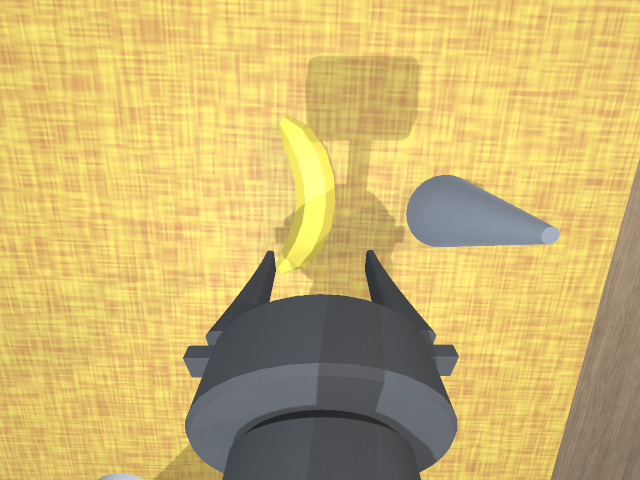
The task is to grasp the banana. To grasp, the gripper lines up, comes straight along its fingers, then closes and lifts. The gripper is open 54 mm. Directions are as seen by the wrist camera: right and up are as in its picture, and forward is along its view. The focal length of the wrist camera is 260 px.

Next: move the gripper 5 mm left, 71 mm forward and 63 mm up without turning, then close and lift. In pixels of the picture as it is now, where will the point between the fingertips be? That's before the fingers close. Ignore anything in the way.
(314, 181)

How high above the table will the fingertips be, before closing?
13 mm

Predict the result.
It's held firmly, and lifts cleanly.

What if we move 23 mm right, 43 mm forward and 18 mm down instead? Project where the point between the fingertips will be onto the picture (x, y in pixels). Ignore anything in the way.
(350, 280)

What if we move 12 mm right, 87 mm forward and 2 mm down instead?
(333, 255)
